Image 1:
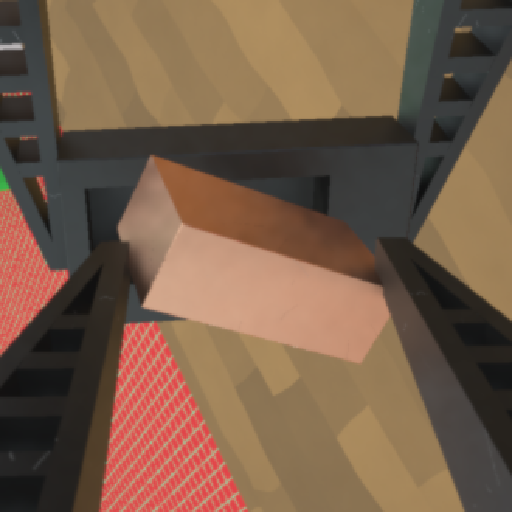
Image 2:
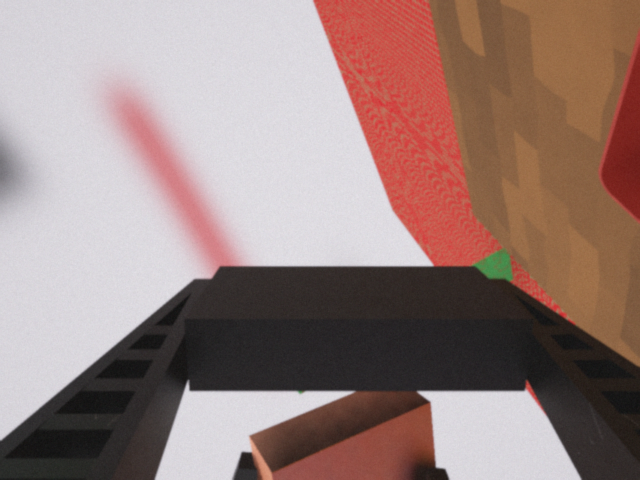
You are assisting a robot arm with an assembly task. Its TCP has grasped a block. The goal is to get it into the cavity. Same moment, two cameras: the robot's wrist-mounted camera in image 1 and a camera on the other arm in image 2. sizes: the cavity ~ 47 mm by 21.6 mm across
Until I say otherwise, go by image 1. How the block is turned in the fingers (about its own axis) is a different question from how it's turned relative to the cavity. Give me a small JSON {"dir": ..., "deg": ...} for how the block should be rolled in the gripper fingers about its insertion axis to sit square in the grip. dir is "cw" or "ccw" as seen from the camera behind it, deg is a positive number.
{"dir": "ccw", "deg": 27}

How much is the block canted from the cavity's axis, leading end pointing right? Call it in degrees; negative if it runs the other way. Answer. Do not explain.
-7

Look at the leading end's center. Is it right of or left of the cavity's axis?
right

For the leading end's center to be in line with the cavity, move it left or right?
left

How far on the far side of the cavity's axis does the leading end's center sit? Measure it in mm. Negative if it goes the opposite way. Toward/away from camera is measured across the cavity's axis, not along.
-7

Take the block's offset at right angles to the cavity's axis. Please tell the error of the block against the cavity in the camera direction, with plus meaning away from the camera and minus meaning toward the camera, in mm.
-7 mm

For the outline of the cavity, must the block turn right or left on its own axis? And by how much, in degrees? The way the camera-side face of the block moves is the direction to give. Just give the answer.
left, 26°

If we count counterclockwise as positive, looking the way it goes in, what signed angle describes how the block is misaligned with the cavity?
-26°

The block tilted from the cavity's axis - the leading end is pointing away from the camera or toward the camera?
toward

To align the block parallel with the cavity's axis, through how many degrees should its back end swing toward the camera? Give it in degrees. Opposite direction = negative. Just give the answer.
4
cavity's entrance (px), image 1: x=209, y=232
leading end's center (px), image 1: x=235, y=224
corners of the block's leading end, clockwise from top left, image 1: x=151, y=154, x=344, y=221, x=308, y=284, x=117, y=227
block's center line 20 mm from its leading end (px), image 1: x=270, y=285
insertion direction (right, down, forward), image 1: [-0.10, -0.43, 0.90]
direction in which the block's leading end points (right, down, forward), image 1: [-0.23, -0.45, 0.86]
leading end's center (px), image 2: x=340, y=418
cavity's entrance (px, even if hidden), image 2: x=325, y=355
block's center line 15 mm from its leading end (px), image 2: x=348, y=472
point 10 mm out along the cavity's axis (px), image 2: x=325, y=393
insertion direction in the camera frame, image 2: [0.00, -0.97, -0.25]
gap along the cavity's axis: 12 mm
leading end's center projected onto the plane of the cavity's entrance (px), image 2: x=341, y=370
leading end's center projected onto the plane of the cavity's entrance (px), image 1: x=226, y=196

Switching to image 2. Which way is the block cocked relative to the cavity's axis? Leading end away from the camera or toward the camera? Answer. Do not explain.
toward
